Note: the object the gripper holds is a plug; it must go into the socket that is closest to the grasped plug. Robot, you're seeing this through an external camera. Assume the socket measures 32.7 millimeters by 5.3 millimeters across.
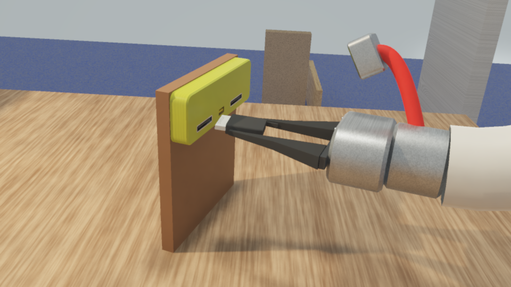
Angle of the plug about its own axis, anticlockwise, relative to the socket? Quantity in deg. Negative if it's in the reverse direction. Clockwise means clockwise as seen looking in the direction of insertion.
-3
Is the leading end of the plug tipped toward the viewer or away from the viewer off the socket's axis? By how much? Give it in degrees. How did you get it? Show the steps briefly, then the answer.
If it were straight, the plug would be seen about 67° from end-on
It's seen about 80° from end-on
Its back end leans 80 - 67 = 13° away from the viewer, so its leading end points toward the viewer
Answer: 13° toward
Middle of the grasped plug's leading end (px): [218, 121]
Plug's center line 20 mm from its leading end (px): [238, 124]
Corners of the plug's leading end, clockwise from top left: [222, 114], [221, 118], [214, 129], [215, 124]
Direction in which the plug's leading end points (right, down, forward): [-0.98, -0.16, 0.09]
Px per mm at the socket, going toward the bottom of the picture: 1.0
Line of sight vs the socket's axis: 66°
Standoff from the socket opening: 13.3 mm
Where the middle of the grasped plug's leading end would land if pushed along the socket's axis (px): [206, 119]
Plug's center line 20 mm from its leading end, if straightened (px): [236, 125]
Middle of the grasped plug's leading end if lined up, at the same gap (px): [216, 125]
